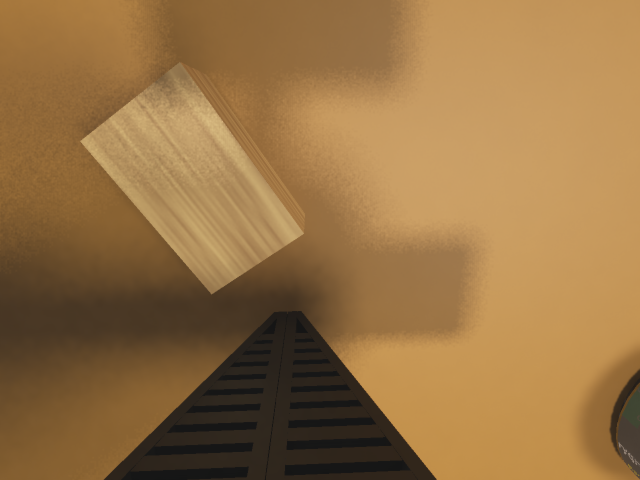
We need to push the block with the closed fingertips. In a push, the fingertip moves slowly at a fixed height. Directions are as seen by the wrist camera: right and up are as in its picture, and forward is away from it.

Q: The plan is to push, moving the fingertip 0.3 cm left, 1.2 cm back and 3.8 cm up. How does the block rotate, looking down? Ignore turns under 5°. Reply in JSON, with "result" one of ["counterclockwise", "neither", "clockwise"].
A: {"result": "counterclockwise"}

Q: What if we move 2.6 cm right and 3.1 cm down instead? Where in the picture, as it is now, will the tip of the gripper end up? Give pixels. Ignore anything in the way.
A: [358, 411]

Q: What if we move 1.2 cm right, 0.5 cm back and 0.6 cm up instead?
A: [321, 315]

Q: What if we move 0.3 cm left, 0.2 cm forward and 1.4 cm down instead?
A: [282, 365]
